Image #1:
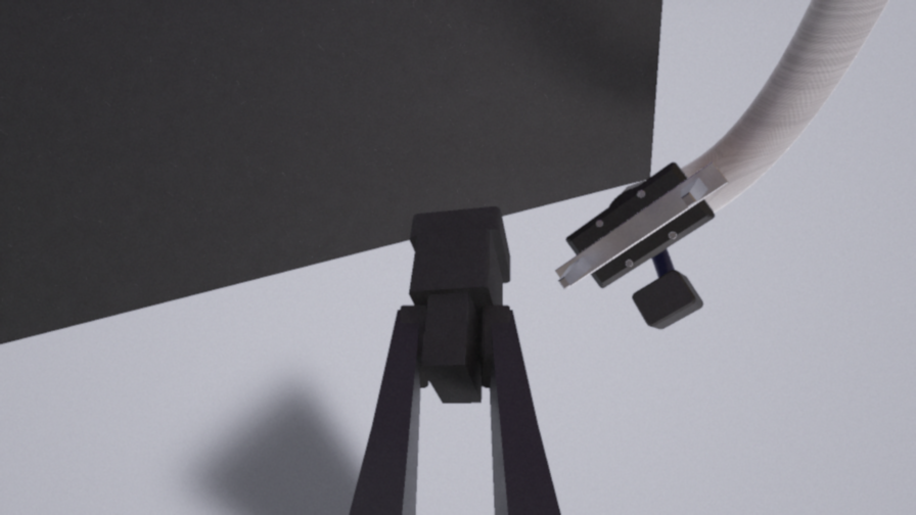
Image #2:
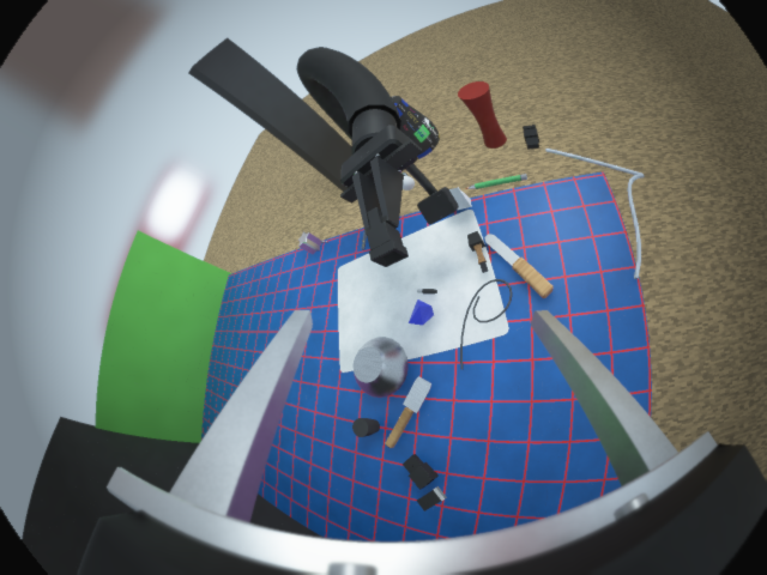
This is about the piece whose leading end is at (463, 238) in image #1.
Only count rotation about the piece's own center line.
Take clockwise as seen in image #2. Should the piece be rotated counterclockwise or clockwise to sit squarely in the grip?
Counterclockwise

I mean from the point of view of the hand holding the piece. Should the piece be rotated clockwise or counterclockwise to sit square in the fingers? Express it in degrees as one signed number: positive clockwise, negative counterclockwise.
12

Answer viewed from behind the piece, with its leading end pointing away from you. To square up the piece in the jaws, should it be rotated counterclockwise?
No

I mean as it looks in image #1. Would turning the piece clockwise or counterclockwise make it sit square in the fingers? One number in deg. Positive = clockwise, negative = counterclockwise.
12
